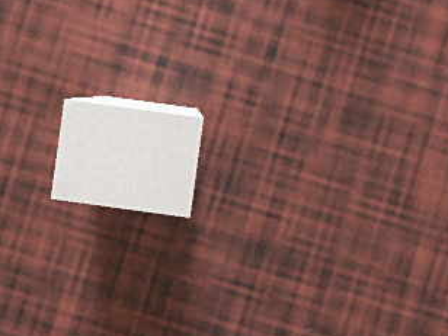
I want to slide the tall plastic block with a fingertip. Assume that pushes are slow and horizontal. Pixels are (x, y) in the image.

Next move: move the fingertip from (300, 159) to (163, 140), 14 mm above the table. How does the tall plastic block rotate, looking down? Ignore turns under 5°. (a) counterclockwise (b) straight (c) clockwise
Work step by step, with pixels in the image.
In the image, it goes mostly left.
The center of mass is at (138, 144). Projected to the push's height, it's at (144, 137).
The push's line passes through the center of mass.
Pushing left, through the center of mass, slides it with almost no turn.
Answer: b
